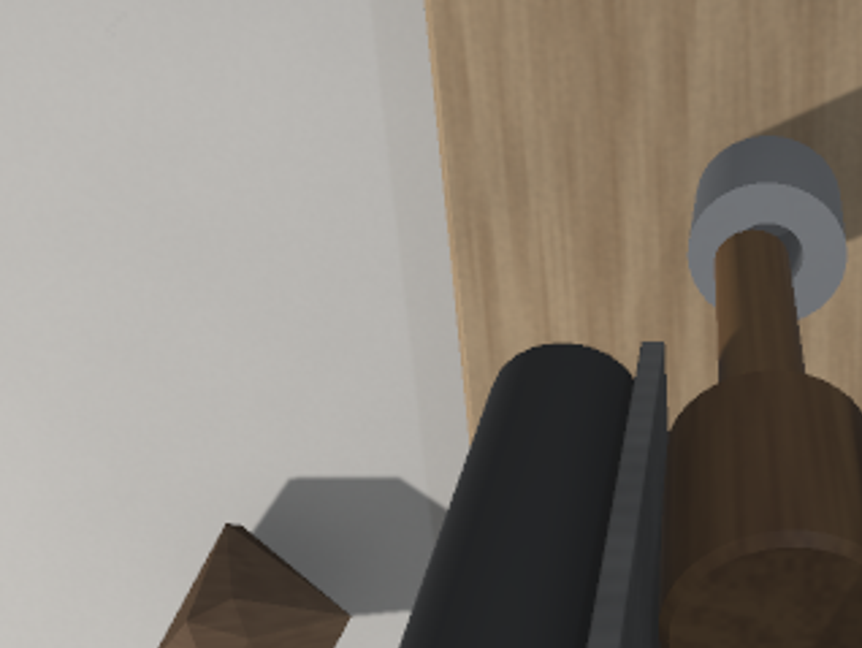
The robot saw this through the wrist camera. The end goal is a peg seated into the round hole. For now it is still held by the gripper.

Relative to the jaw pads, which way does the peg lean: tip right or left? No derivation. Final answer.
Left

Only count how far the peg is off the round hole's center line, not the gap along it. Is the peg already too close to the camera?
Yes

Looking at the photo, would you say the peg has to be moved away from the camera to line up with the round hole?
Yes

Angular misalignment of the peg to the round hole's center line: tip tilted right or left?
Left

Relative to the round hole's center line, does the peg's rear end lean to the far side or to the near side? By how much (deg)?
4 degrees to the far side

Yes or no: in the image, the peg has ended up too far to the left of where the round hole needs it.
Yes

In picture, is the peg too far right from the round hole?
No
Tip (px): [751, 262]
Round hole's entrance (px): [767, 255]
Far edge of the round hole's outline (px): [766, 287]
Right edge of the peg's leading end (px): [789, 261]
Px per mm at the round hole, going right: 12.4
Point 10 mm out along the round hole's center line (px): [766, 322]
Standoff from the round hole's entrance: 8.8 mm
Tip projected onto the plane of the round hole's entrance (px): [754, 207]
